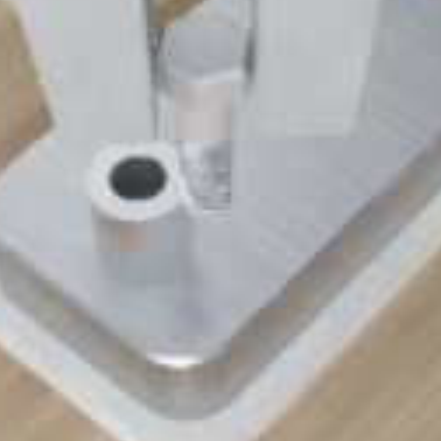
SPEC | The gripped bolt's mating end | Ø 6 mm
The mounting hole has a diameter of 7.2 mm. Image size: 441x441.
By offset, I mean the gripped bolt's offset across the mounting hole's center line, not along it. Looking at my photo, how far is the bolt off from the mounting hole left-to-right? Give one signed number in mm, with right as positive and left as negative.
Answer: +7.6 mm

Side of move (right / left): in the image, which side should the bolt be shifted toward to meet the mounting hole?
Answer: Left

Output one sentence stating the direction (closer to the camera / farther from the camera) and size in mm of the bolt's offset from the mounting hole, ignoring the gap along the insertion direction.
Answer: The bolt is 14.0 mm closer to the camera.

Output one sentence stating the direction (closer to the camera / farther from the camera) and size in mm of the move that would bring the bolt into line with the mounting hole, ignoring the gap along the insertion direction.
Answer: Move it 14.0 mm farther from the camera.
